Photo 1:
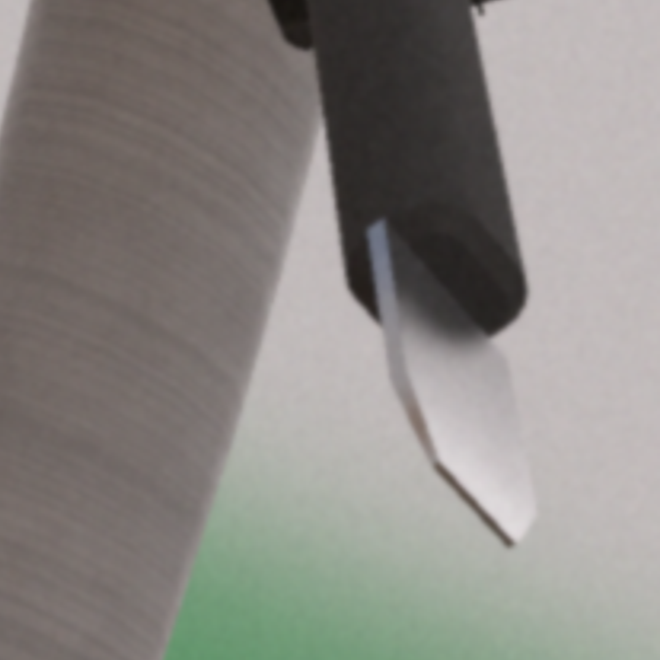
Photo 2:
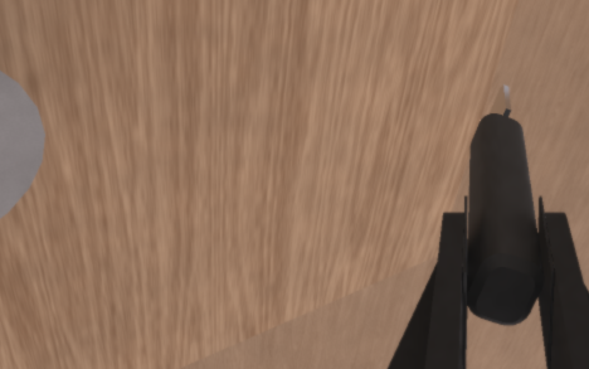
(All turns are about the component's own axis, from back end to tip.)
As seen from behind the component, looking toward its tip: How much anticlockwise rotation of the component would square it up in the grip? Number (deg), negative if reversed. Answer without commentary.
+21

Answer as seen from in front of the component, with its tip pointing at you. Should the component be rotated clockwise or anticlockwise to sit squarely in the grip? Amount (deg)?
Clockwise, 21°

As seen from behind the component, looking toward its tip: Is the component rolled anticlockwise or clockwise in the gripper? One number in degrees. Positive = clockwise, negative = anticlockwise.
+21

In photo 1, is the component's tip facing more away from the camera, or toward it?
Toward
